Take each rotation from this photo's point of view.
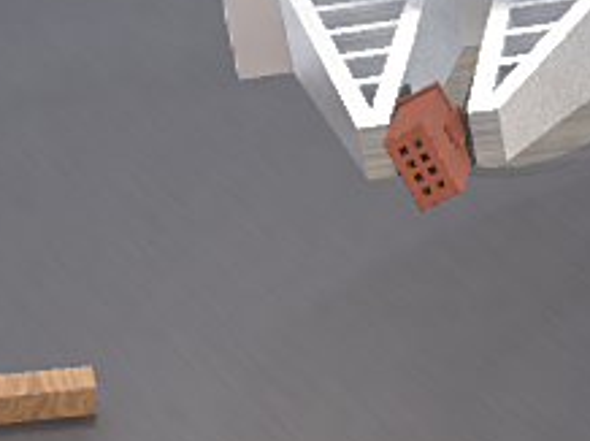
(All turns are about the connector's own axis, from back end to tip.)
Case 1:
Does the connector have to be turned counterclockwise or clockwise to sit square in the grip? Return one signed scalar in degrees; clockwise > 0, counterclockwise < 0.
19.2
